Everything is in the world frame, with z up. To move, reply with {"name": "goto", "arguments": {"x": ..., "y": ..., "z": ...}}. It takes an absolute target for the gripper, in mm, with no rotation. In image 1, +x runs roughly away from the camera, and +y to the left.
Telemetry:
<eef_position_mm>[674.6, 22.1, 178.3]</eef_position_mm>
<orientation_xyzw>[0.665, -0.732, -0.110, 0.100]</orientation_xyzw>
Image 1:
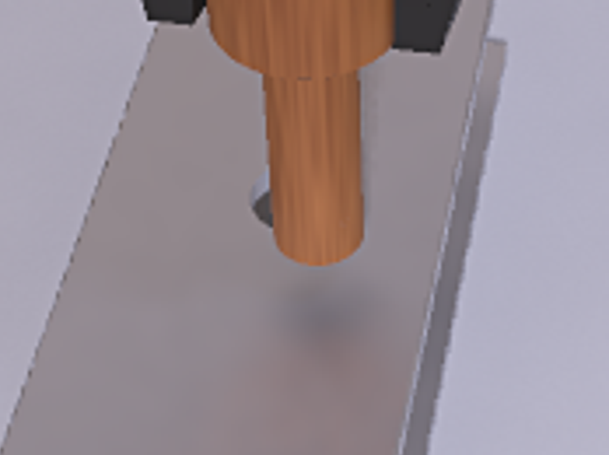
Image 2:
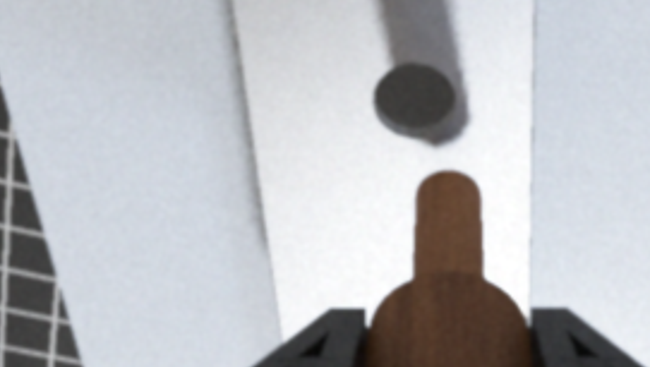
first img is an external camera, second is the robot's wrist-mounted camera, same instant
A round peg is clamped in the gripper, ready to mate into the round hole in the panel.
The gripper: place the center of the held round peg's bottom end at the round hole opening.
{"name": "goto", "arguments": {"x": 686.0, "y": 25.5, "z": 172.3}}
